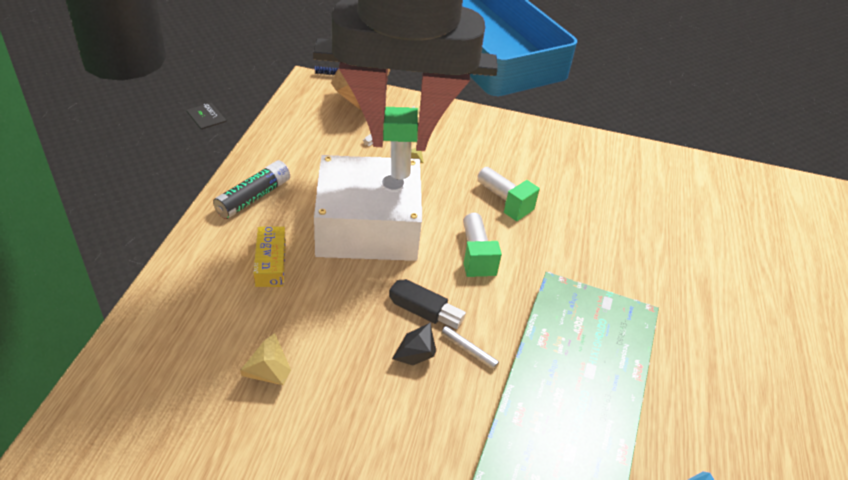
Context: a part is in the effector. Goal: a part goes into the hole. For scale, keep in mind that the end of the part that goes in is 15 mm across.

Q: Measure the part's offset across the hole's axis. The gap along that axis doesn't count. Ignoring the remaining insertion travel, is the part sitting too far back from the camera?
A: No.
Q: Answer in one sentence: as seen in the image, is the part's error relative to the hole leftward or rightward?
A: Its error is rightward.
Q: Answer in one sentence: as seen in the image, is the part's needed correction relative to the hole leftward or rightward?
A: Its needed correction is leftward.
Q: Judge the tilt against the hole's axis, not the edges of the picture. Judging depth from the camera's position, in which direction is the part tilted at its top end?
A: Away from the camera's position
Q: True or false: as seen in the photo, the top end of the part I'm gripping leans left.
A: True
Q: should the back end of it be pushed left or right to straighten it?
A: right
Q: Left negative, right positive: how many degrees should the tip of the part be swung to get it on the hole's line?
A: -3.1°
